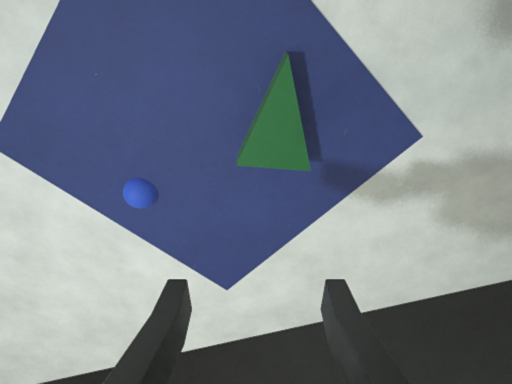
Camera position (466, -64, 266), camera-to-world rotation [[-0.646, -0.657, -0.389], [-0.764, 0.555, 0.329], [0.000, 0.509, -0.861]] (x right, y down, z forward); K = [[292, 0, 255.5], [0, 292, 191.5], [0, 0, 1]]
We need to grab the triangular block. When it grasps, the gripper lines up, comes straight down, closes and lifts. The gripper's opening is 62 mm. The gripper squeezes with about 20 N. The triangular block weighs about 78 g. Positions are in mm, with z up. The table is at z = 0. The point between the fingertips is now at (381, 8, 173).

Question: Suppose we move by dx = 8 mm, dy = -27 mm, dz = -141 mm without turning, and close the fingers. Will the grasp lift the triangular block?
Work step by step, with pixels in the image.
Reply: Open fingertips: (238, 140) and (312, 139)
Their height above the table: 32 mm
Way in: clear.
Between the pads: nothing. They close 5 mm short of it.
Answer: No

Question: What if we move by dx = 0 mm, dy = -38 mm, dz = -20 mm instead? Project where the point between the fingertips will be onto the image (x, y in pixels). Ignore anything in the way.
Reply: (316, 227)

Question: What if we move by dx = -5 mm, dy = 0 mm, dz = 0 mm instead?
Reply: (263, 301)

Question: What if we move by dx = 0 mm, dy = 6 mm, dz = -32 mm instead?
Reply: (248, 253)

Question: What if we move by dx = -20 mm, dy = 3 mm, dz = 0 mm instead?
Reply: (277, 319)

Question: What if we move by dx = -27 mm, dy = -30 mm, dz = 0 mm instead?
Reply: (341, 297)

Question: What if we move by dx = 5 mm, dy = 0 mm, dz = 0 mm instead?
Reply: (249, 289)

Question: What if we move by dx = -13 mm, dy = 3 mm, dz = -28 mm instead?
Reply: (267, 268)
